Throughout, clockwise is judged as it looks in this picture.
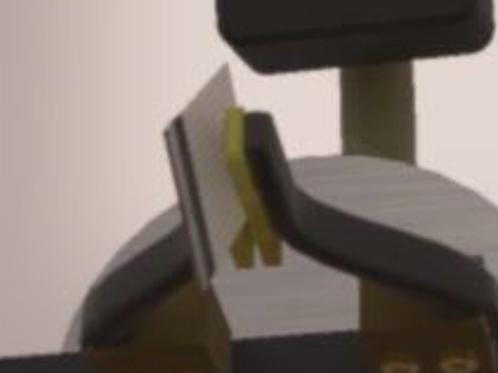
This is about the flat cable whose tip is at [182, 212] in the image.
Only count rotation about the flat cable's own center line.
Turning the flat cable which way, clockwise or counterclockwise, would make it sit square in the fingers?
Clockwise
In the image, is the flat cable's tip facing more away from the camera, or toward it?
Toward
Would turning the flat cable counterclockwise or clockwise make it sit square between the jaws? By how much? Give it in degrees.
5° clockwise
